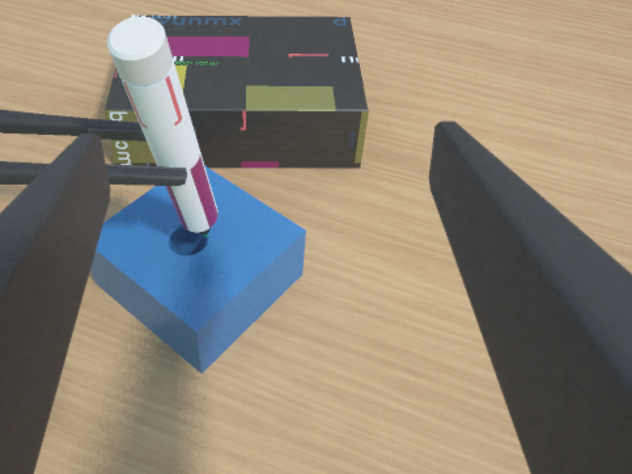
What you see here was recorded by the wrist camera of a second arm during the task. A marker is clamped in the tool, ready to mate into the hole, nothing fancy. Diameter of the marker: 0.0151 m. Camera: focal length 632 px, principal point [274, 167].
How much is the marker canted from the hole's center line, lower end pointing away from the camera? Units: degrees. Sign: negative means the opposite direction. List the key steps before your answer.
Lower end at [205, 234]
50 mm back along its center line: [183, 172]
If it were straight, that would be at [198, 144]
The difference has a component of 22.8 px nearer to the camera
At about 1.91 px/mm, that's 22.8 / 1.91 = 11.9 mm
Its upper end leans asin(11.9 / 50) = 14° that way, so its lower end points further from the camera
Answer: +14
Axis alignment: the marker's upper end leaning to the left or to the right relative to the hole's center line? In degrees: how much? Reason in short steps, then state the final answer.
Lower end at [205, 234]
50 mm back along its center line: [183, 172]
If it were straight, that would be at [198, 144]
The difference has a component of 17.2 px to the left
At about 2.85 px/mm, that's 17.2 / 2.85 = 6.0 mm
Its upper end leans asin(6.0 / 50) = 7° that way, so its lower end points to the right
Answer: 7 degrees left
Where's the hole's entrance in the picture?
[187, 238]
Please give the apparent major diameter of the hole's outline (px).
39
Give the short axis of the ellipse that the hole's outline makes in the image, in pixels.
29
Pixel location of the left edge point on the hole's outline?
[168, 241]
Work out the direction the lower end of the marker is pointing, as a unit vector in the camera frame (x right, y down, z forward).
[0.06, 0.52, 0.85]
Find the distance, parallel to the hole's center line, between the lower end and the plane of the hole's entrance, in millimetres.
2.1 mm
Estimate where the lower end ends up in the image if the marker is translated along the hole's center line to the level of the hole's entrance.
[206, 238]
